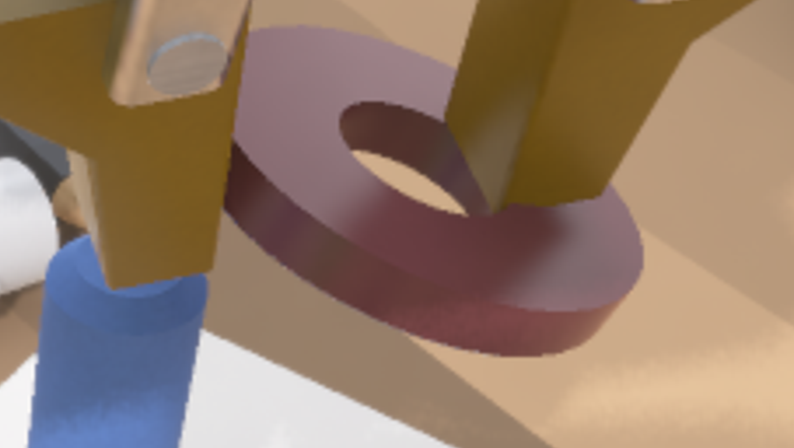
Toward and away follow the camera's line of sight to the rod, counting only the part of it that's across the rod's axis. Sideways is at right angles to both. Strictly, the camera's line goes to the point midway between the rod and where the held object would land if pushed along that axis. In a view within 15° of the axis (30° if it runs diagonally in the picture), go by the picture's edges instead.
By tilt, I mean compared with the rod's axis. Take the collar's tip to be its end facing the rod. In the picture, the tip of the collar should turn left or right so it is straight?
right
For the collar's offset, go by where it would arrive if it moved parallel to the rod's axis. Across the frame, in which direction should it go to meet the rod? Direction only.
left
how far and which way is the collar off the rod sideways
17.2 mm right
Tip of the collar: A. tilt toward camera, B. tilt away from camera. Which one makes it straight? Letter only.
B
